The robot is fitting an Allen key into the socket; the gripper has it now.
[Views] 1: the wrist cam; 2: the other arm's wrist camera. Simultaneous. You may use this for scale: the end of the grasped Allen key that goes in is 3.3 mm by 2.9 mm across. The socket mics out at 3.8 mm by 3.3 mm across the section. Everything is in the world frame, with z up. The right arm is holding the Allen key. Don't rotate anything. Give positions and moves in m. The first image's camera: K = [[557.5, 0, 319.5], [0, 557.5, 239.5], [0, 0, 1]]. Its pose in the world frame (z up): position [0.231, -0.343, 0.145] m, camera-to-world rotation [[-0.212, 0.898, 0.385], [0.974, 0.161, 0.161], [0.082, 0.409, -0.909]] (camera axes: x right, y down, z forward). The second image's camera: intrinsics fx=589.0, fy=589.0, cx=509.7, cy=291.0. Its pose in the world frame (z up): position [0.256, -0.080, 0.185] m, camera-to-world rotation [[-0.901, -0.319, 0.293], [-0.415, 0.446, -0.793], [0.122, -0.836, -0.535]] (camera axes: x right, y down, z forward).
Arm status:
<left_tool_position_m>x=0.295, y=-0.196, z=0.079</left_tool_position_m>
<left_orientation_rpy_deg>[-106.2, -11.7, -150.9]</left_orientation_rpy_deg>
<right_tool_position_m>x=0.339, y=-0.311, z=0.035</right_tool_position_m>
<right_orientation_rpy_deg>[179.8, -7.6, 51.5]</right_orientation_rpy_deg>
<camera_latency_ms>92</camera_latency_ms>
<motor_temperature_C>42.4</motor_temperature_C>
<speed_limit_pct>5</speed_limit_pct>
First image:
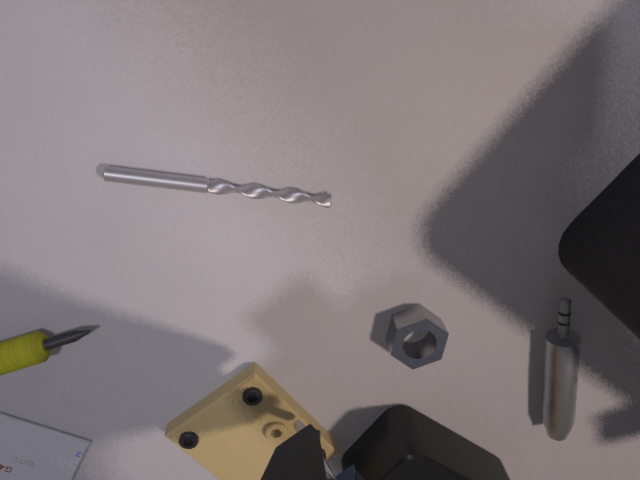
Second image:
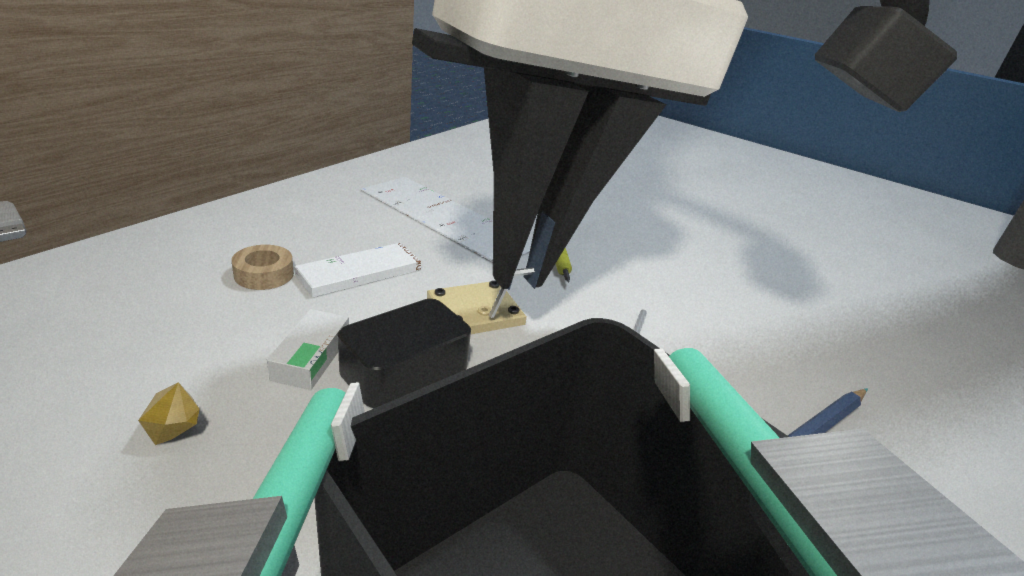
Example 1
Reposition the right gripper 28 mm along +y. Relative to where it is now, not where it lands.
x=0.000, y=0.028, z=0.000
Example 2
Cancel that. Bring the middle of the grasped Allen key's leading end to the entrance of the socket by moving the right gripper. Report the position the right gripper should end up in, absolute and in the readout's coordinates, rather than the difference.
x=0.346, y=-0.317, z=0.033
